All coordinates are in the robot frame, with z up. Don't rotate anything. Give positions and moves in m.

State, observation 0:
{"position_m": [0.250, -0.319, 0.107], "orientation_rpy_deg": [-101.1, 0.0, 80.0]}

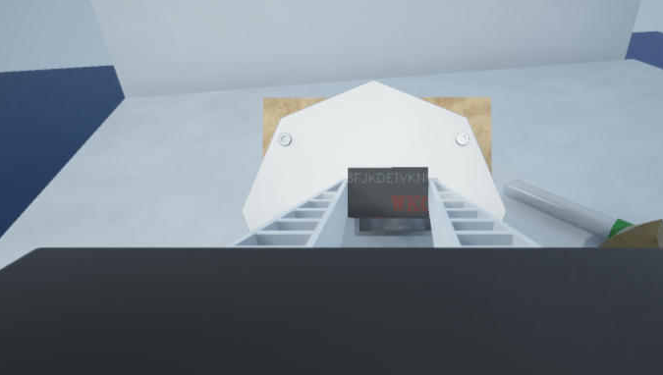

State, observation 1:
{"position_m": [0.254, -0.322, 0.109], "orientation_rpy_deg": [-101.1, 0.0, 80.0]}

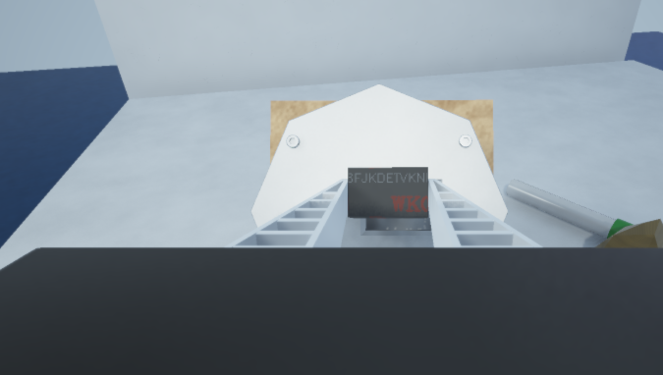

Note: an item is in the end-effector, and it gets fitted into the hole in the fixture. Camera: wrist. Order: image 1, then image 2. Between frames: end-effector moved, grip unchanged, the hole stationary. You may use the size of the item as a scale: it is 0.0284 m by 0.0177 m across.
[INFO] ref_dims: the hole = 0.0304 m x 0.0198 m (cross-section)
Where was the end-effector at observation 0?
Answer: [0.250, -0.319, 0.107]
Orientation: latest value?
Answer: [-101.1, 0.0, 80.0]
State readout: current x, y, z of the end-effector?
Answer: [0.254, -0.322, 0.109]
